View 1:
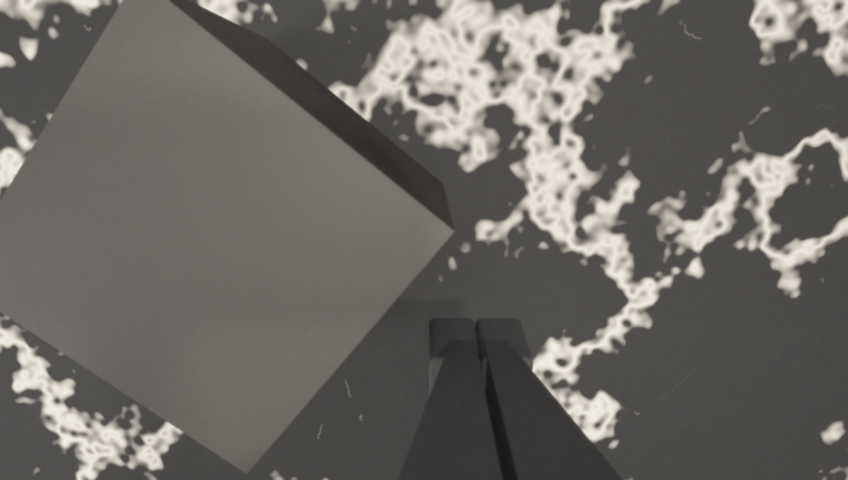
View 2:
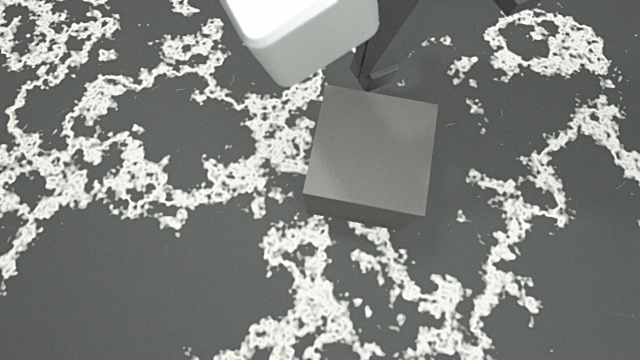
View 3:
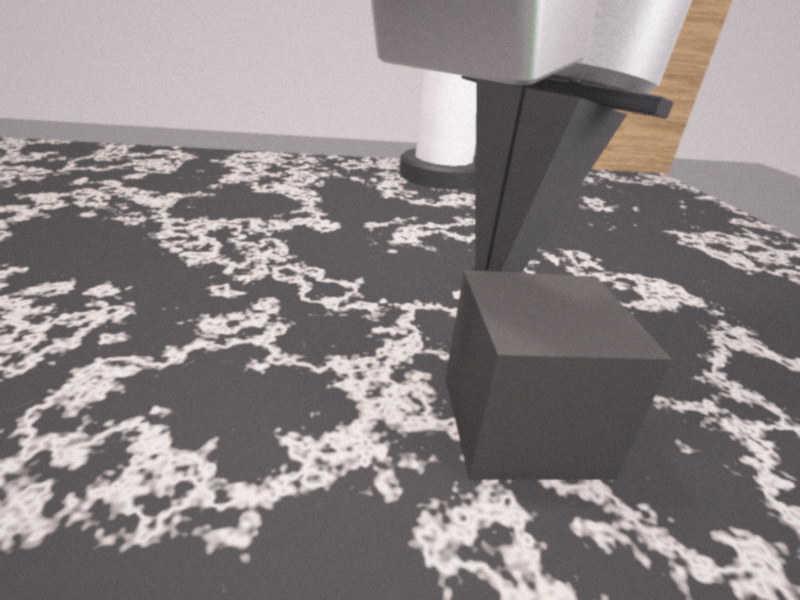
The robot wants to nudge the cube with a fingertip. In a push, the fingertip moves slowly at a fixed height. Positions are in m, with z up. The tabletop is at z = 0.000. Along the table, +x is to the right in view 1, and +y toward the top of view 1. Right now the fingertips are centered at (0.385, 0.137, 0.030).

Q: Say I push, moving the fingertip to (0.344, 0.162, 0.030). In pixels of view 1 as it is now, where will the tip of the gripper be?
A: (276, 243)

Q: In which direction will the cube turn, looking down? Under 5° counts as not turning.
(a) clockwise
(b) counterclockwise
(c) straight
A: c
